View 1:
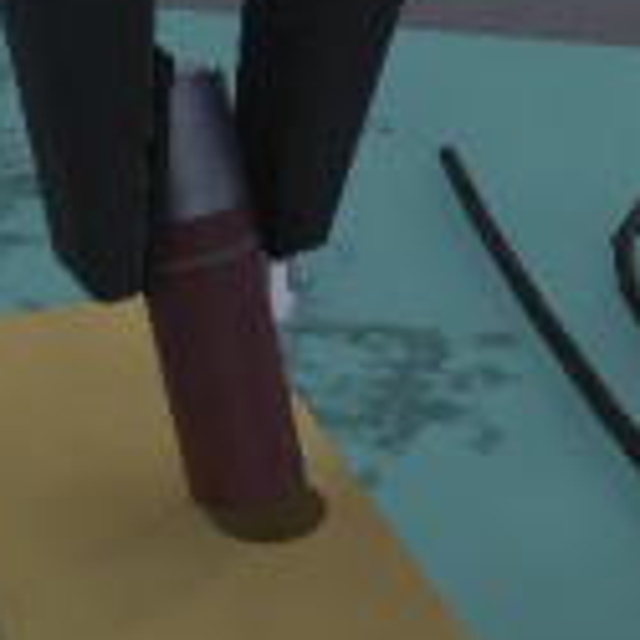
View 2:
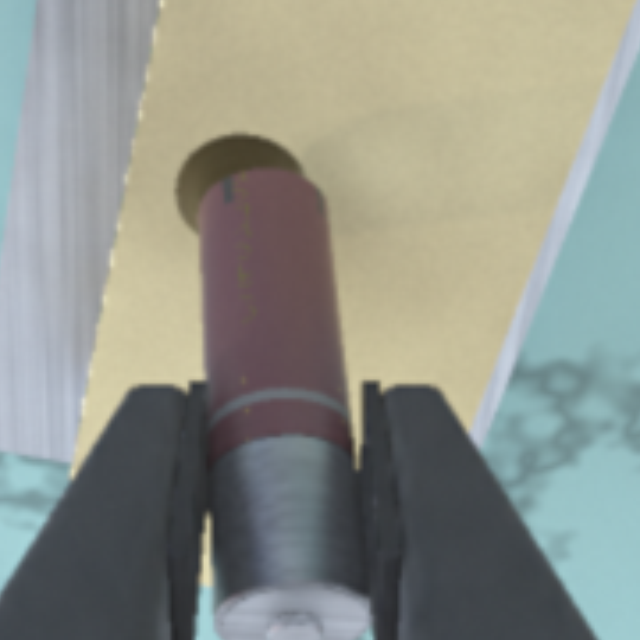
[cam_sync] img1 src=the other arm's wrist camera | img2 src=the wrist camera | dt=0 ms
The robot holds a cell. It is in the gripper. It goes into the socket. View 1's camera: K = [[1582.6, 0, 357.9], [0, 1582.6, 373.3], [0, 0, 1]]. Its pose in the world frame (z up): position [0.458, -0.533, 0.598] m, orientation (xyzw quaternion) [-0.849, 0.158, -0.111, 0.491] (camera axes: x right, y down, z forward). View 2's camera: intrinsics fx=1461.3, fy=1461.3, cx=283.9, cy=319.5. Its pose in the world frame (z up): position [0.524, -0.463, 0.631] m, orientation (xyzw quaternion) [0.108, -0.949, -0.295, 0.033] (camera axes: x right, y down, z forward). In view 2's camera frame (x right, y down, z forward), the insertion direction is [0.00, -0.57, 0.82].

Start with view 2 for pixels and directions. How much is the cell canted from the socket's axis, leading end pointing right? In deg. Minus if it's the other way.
-4.4
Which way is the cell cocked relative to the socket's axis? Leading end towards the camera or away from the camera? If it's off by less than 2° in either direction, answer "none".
towards
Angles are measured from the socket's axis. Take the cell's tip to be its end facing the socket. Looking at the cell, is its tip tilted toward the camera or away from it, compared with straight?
toward
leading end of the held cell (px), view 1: [248, 487]
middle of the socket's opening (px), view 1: [266, 507]
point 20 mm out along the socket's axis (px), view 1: [267, 364]
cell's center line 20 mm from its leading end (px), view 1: [214, 330]
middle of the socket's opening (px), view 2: [242, 193]
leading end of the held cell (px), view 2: [263, 212]
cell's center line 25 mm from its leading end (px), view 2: [276, 395]
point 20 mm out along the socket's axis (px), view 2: [237, 292]
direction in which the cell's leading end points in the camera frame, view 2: [-0.06, -0.77, 0.63]
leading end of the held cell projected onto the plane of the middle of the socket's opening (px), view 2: [263, 195]
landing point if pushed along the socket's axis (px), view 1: [248, 513]
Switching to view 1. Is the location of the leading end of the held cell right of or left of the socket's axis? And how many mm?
2 mm left
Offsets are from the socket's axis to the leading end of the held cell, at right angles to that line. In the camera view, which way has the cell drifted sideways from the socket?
To the left
